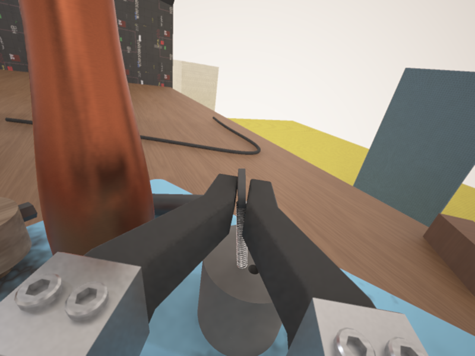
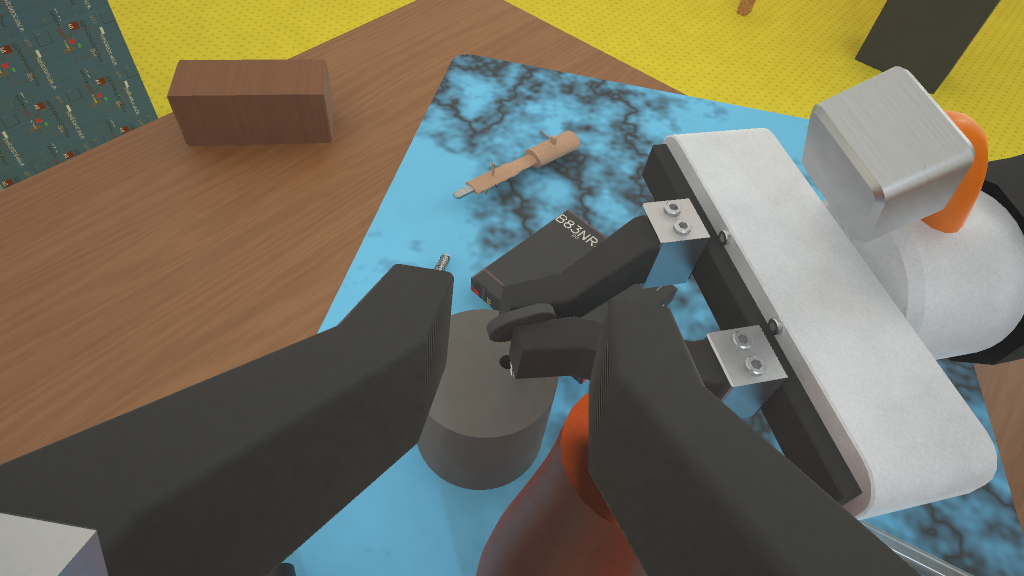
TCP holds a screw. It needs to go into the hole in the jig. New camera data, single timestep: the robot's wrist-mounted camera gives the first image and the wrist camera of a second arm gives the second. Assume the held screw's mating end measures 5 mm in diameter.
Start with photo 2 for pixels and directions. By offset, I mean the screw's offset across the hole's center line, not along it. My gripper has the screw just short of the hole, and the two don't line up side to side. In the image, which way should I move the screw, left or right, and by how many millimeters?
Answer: Left, 4 mm
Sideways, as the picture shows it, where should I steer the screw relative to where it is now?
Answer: Further left
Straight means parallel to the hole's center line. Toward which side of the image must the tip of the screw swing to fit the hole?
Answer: Left
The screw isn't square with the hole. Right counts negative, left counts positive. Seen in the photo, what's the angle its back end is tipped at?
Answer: 2°
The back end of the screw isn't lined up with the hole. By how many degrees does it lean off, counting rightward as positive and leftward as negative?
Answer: -2°
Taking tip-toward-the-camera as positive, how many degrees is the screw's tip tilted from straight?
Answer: -11 degrees
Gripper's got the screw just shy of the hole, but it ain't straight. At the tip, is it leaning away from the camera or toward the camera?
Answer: Away
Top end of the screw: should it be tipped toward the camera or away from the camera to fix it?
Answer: away
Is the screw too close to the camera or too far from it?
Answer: Too close
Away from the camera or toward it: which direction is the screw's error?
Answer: Toward the camera.
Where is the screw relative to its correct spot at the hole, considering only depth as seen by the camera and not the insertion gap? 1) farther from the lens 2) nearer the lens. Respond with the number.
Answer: 2
